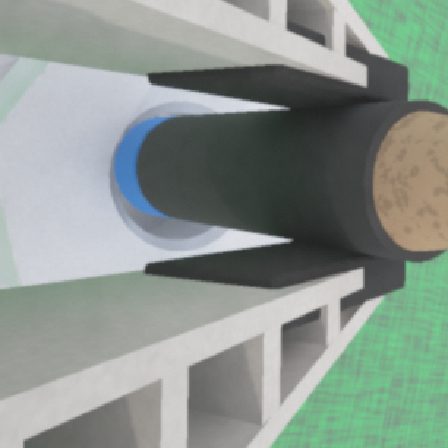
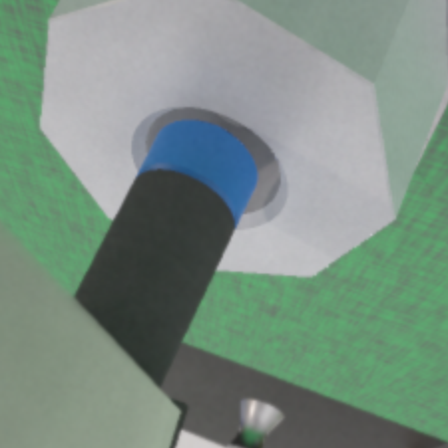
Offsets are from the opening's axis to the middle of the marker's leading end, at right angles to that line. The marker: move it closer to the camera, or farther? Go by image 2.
Farther
